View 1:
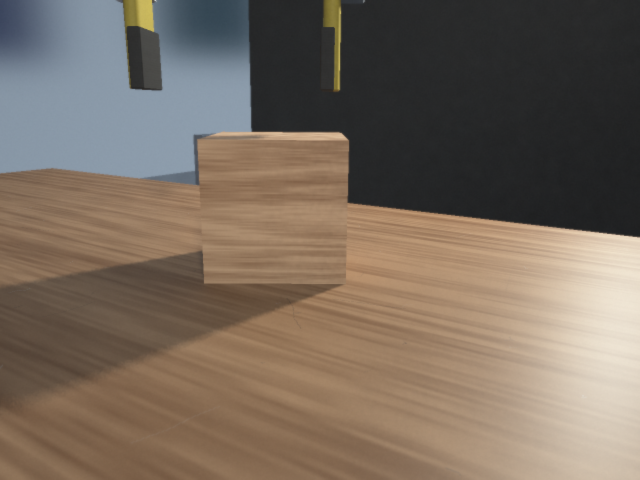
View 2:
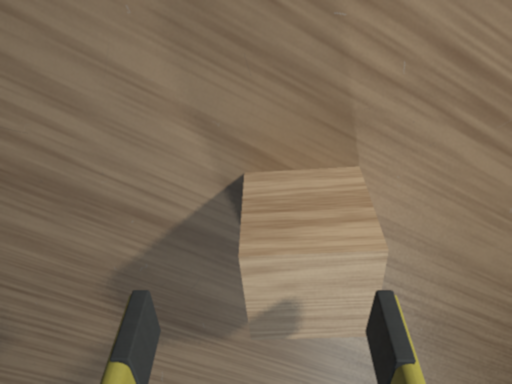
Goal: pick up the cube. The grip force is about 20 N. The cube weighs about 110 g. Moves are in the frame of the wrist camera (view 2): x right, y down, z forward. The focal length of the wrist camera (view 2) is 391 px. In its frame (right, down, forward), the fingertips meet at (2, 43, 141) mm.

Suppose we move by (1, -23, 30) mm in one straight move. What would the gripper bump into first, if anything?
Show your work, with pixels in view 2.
Path of the gripper's tip: (262, 311) to (262, 238)
Height above the table: 76 mm to 39 mm
After 19 mm, a finger hits the cube at (378, 250).
Answer: The cube

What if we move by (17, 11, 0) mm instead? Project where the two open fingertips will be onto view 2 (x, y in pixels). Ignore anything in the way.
(203, 341) and (418, 342)

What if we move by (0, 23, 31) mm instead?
(173, 342) and (349, 343)
